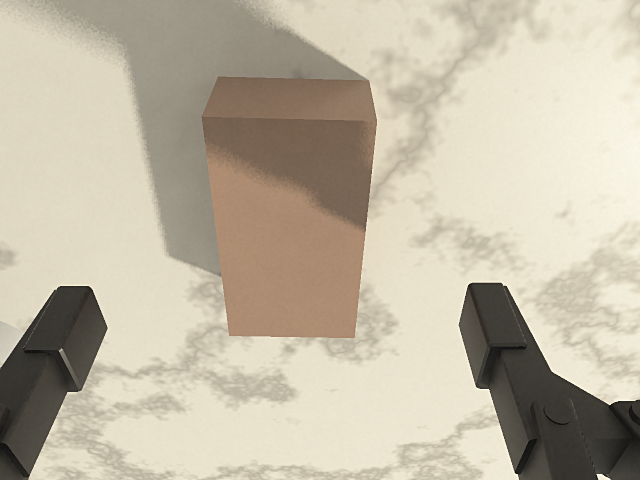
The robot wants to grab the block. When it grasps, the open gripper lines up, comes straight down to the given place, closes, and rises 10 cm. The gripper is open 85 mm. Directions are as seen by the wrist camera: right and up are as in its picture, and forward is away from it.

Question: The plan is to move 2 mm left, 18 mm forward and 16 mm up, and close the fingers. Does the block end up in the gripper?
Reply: Yes.
